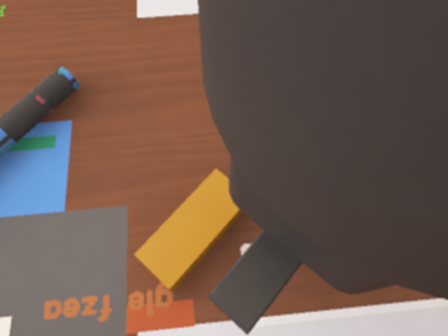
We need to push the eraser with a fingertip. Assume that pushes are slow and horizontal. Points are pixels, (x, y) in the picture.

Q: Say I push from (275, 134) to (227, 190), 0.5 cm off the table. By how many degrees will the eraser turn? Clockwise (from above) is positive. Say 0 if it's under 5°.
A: 0
